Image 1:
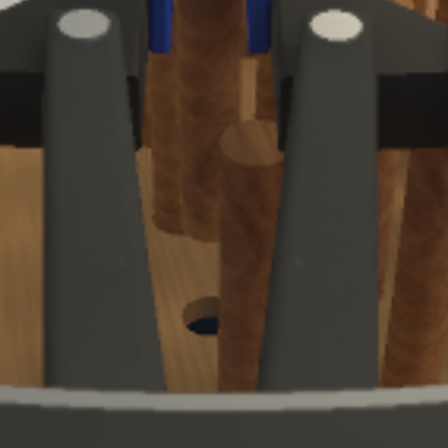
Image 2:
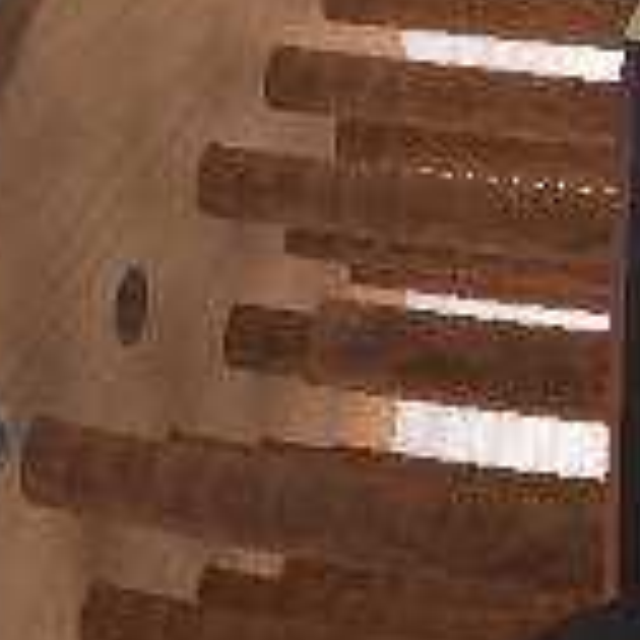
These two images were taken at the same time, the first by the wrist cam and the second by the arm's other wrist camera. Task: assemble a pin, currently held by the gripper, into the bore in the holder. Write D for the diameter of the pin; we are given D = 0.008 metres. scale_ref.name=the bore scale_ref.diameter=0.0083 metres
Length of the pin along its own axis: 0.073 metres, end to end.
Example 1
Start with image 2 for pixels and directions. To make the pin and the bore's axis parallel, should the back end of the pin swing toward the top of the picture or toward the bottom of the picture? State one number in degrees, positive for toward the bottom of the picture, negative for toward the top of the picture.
0
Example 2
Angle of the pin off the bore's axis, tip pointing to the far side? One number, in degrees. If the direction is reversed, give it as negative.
0
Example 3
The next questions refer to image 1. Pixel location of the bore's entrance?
x=210, y=316
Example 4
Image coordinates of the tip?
x=210, y=223
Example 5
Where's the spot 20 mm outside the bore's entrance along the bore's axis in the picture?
x=210, y=224
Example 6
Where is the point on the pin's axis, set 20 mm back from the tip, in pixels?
x=209, y=115
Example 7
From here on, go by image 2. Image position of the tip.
x=320, y=336
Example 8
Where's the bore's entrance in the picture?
x=131, y=306
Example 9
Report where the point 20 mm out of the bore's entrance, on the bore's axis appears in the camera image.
x=317, y=336
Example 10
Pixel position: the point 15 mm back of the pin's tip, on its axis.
x=469, y=357
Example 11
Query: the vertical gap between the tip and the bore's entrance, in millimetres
20
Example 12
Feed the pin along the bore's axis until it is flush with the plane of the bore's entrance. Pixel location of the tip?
x=131, y=306
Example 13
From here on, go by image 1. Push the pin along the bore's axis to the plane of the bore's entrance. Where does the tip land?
x=210, y=316
